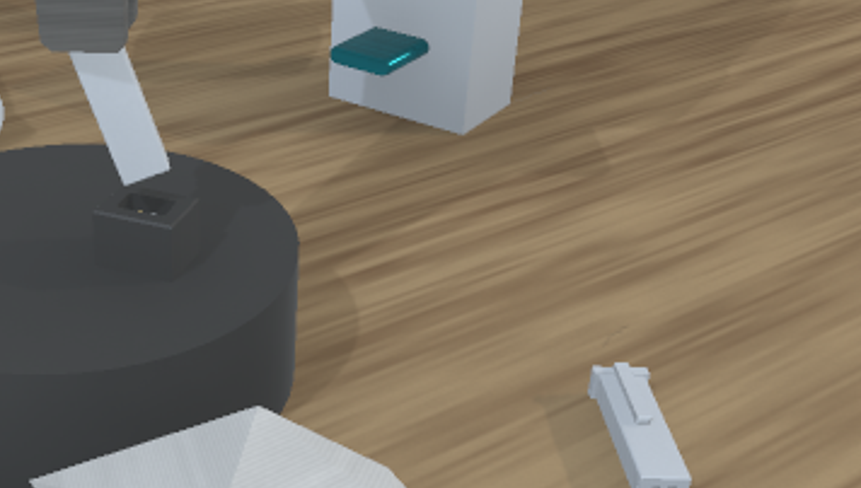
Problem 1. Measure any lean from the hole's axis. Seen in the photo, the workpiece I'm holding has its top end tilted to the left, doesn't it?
Yes
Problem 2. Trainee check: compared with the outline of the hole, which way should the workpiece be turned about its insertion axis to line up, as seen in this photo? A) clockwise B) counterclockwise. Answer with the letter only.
A
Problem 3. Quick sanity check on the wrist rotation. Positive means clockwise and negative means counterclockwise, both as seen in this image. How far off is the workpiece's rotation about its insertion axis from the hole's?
-31°
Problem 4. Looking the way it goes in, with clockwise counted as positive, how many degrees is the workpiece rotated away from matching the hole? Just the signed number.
-31
